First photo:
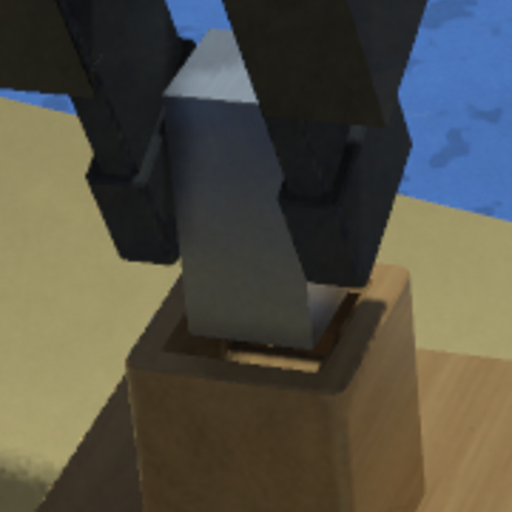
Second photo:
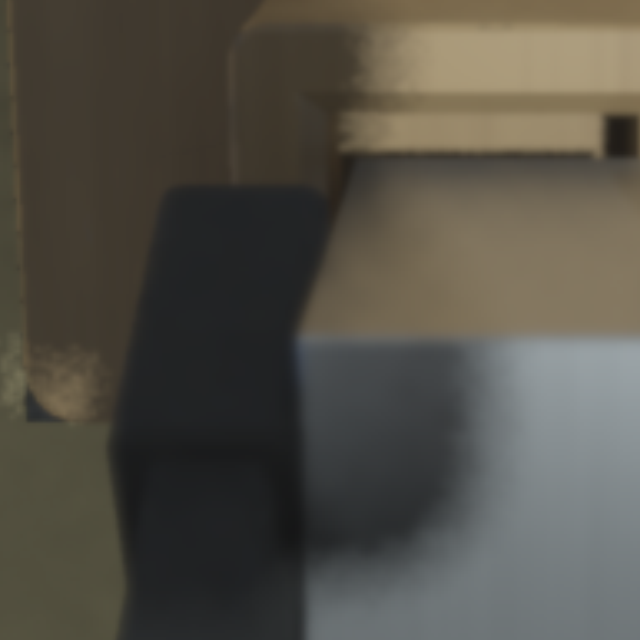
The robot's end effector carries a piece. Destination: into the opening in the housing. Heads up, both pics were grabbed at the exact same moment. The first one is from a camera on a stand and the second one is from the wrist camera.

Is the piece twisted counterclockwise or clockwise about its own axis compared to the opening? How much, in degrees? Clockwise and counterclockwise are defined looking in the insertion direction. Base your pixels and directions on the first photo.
0.0°

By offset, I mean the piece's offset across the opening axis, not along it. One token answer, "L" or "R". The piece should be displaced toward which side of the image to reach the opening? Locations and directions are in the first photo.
L

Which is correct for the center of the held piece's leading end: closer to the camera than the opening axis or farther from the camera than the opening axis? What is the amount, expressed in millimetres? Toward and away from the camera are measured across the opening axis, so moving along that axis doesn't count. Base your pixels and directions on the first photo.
closer, 1 mm

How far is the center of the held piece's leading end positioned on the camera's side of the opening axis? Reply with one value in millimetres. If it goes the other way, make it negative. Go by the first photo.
1

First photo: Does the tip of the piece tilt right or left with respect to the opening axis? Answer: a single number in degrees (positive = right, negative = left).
0.0
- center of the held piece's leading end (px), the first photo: x=272, y=307
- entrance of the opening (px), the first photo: x=268, y=314
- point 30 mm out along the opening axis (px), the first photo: x=249, y=125
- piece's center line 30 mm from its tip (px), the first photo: x=254, y=116
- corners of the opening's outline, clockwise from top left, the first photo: x=225, y=267, x=360, y=284, x=313, y=364, x=175, y=346
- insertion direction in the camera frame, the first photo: [0.16, 0.81, 0.57]
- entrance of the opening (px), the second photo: x=482, y=270
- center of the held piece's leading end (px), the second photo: x=501, y=295
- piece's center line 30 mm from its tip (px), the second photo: x=500, y=467
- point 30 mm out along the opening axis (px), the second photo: x=477, y=435
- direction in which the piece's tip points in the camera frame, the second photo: [0.00, -0.20, 0.98]
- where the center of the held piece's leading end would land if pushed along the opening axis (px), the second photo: x=501, y=286
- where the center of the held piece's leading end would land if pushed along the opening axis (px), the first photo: x=273, y=320

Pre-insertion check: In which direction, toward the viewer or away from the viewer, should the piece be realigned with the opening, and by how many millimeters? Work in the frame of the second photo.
Toward the viewer, 1 mm
